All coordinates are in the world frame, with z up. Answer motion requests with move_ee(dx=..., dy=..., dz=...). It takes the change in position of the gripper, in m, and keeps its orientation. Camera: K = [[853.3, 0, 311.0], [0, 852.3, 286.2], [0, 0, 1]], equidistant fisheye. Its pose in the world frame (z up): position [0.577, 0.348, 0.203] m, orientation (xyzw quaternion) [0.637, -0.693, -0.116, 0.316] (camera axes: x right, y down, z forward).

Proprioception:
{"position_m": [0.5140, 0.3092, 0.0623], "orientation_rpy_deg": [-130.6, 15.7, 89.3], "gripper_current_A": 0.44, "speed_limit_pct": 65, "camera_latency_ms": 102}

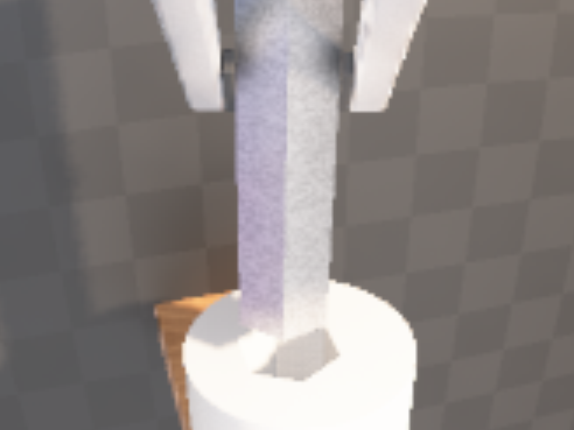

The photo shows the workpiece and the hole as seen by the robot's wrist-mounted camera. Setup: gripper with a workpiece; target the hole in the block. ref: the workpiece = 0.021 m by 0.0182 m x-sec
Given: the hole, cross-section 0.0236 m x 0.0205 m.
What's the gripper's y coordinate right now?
0.3092 m
